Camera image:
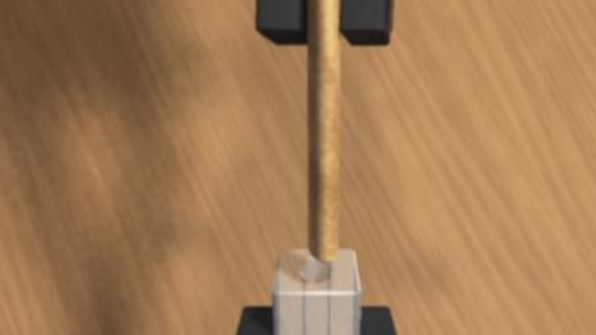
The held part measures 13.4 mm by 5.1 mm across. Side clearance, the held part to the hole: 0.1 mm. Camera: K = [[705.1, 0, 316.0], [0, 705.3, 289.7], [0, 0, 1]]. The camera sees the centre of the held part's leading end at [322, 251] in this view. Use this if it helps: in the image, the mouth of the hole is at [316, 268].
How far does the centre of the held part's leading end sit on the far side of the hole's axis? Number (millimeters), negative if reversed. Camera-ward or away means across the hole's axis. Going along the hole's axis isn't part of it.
-8
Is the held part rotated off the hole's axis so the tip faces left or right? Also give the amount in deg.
0.0 deg
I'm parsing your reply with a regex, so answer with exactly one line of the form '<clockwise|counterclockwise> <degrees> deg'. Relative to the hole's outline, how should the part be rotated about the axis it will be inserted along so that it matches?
clockwise 5.1 deg
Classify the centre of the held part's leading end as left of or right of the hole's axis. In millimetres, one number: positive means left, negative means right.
-1
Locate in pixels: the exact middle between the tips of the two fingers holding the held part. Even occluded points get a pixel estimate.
[325, 39]
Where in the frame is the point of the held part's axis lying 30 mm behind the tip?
[323, 74]
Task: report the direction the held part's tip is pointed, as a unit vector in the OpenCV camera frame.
[0.00, 0.93, 0.37]
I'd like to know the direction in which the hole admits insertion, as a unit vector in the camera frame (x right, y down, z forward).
[0.00, 0.93, 0.37]
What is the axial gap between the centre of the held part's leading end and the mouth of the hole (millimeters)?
6 mm
